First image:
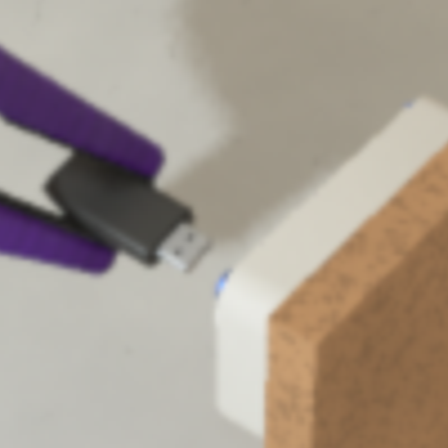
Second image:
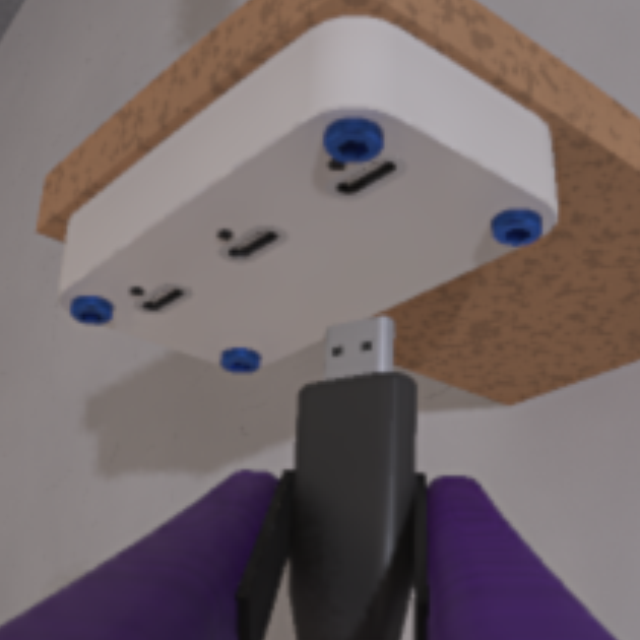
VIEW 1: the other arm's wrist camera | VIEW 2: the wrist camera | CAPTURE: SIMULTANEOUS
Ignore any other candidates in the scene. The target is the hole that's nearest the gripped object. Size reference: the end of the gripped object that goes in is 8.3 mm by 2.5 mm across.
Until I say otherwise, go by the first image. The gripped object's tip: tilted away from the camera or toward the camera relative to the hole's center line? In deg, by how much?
2 deg toward

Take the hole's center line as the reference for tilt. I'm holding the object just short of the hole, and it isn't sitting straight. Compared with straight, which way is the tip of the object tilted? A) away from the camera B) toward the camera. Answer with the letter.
B

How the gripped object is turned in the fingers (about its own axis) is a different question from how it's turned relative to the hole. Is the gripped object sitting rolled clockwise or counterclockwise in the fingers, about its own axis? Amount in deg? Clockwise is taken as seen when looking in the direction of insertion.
29 deg counterclockwise

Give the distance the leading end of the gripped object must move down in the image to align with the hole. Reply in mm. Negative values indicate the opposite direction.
1.6

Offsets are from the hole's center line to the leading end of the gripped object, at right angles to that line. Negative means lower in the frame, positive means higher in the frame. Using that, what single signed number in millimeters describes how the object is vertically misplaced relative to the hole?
+1.6 mm

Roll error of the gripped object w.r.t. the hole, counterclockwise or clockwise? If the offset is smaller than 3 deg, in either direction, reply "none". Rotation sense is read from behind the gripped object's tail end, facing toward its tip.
Clockwise

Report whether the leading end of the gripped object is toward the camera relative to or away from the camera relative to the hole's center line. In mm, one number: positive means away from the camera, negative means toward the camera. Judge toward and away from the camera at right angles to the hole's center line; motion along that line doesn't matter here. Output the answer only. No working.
5.2

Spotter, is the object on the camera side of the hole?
No
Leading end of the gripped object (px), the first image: (199, 257)
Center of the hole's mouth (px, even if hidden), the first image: (253, 297)
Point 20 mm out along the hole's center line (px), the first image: (163, 247)
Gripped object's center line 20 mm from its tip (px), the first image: (118, 206)
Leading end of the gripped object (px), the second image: (359, 324)
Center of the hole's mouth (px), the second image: (365, 177)
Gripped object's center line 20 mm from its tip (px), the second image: (352, 504)
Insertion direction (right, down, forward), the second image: [-0.03, -0.90, 0.43]
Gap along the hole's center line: 15.4 mm
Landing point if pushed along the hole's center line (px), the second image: (360, 202)
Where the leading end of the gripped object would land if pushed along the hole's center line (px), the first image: (268, 295)

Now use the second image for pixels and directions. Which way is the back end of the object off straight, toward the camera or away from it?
Away from the camera, by 2°.
